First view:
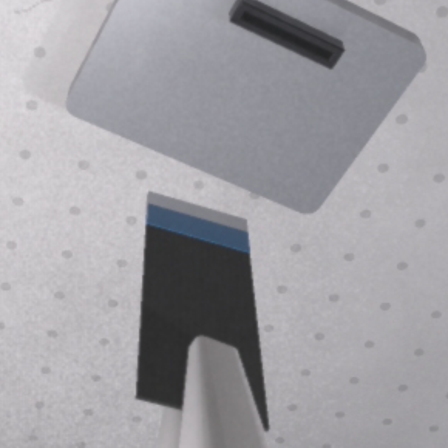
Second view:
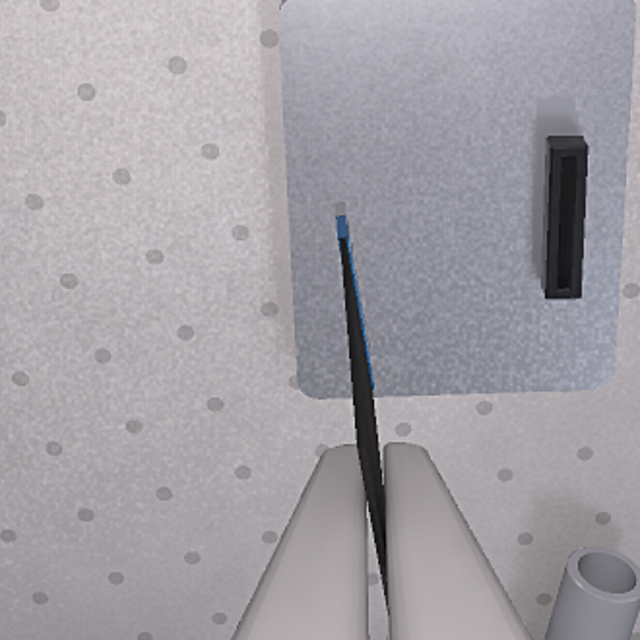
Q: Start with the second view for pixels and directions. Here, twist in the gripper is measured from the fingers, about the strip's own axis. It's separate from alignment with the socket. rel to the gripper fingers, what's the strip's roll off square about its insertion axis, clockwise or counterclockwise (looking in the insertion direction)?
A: counterclockwise

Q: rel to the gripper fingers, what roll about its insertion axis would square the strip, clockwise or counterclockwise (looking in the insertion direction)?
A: clockwise

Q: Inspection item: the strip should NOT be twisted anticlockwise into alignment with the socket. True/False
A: True

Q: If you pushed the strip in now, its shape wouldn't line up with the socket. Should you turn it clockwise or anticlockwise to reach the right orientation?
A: Turn it clockwise.

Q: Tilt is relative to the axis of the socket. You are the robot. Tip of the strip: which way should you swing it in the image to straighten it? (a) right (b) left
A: a

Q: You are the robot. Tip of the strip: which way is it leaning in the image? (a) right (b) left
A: b

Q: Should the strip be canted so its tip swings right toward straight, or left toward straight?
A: Right

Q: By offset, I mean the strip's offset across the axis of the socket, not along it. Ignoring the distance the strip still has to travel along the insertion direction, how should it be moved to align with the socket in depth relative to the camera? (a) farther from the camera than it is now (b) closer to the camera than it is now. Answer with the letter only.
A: a

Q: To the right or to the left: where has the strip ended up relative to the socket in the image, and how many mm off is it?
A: To the left, 28.7 mm
